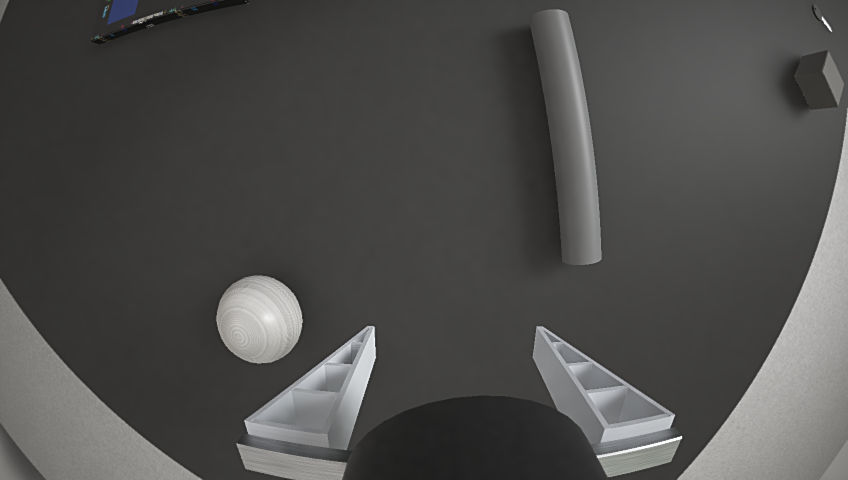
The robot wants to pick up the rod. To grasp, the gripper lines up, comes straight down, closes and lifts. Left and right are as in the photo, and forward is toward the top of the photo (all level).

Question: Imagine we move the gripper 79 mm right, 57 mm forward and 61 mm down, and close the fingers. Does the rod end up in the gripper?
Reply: Yes

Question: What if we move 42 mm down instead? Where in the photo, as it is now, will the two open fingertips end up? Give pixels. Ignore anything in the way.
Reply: [386, 310] and [516, 311]

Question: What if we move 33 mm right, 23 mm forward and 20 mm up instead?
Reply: [447, 315] and [621, 310]

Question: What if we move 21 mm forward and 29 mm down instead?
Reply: [382, 282] and [524, 283]

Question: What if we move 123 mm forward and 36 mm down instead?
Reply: [382, 91] and [525, 93]

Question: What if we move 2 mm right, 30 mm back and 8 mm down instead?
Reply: [384, 385] and [528, 385]

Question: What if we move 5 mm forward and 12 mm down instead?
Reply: [377, 322] and [528, 323]

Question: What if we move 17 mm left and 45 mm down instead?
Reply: [358, 307] and [487, 309]
